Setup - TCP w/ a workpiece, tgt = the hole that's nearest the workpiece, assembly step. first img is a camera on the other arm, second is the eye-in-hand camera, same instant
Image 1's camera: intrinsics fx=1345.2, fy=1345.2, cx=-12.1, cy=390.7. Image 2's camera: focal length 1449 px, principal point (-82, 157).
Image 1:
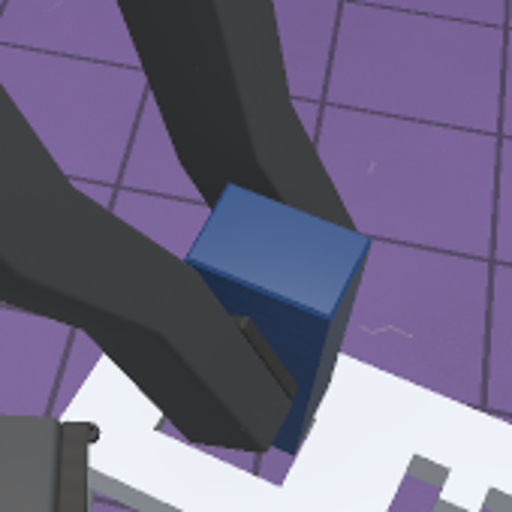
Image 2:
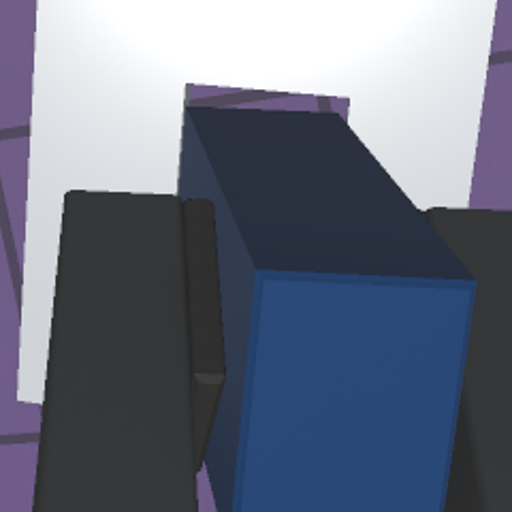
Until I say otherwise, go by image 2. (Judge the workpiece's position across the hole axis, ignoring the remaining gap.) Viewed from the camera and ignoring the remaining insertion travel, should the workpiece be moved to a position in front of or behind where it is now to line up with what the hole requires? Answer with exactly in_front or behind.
behind
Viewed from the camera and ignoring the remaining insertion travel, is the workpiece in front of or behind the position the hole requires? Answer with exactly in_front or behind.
in_front
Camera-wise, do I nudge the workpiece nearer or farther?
farther
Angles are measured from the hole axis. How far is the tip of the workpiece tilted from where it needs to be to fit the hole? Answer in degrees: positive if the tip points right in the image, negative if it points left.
-12°
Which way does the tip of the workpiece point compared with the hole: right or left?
Left
